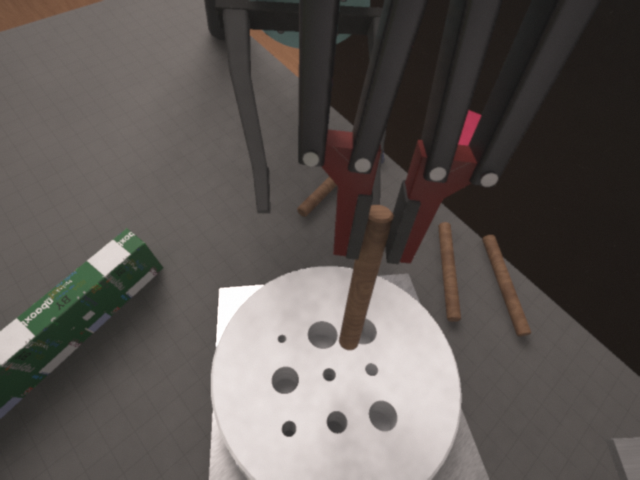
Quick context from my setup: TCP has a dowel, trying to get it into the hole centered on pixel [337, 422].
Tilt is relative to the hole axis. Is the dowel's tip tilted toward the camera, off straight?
Yes.
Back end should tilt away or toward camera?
toward
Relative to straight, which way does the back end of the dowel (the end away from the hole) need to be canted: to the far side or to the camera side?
Camera side
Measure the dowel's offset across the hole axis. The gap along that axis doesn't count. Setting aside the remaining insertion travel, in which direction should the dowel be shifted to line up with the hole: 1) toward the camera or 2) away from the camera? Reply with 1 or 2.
1
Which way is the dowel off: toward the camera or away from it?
Away from the camera, 28 mm.
